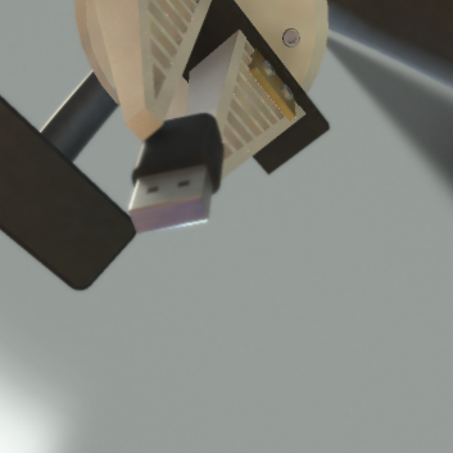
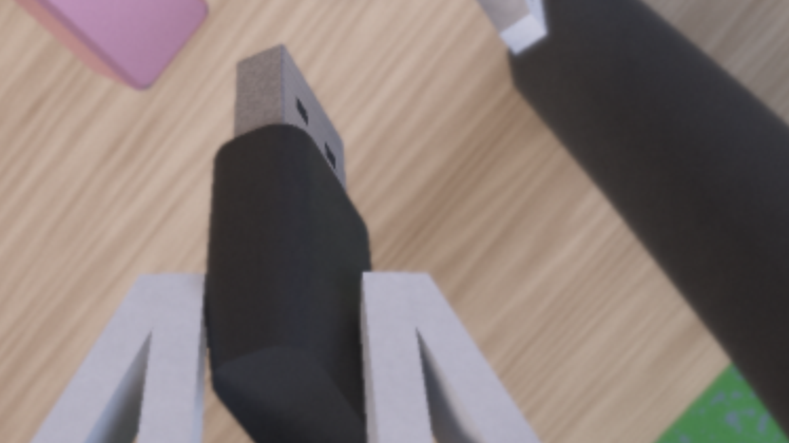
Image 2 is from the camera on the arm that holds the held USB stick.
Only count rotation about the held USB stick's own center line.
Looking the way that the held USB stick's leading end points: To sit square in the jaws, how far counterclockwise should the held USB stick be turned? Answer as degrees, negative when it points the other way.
-27

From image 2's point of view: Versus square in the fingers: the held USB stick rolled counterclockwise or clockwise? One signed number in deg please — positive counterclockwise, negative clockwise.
+27

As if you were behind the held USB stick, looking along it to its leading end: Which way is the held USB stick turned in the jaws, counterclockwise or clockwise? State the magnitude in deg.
counterclockwise, 27°
